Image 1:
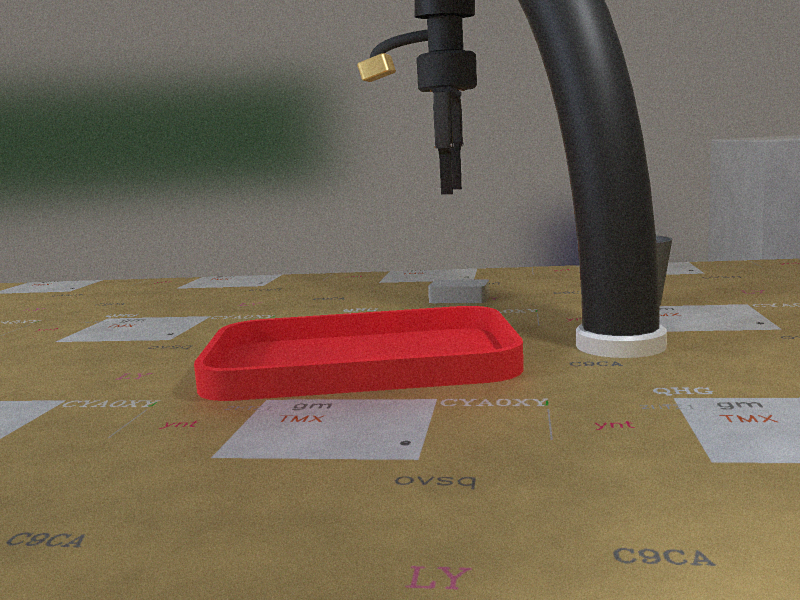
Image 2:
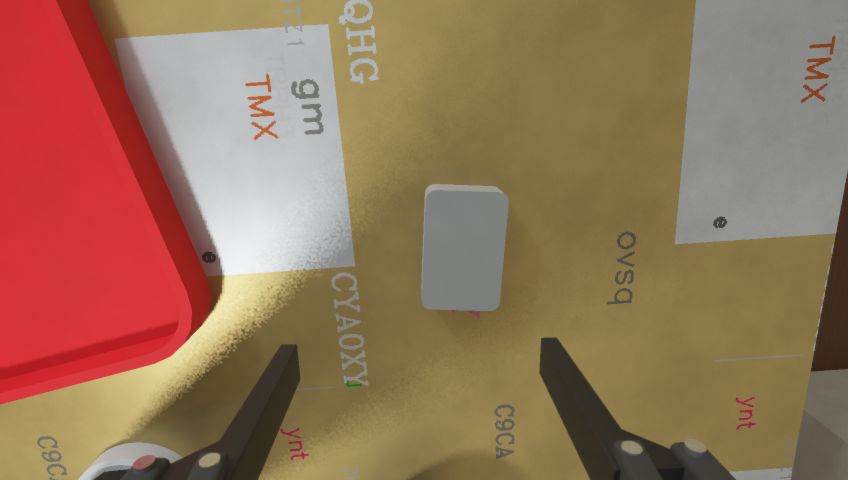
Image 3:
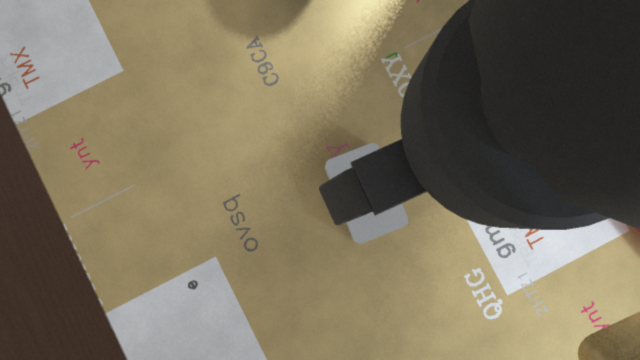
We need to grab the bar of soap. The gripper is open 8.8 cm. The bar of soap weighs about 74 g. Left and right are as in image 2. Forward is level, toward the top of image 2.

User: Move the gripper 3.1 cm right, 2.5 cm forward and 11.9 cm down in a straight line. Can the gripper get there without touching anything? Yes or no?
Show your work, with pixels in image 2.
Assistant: Path of the gripper's tip: (419, 359) to (469, 218)
Height above the table: 15.2 cm to 3.3 cm
Nothing is in the way.
Answer: Yes
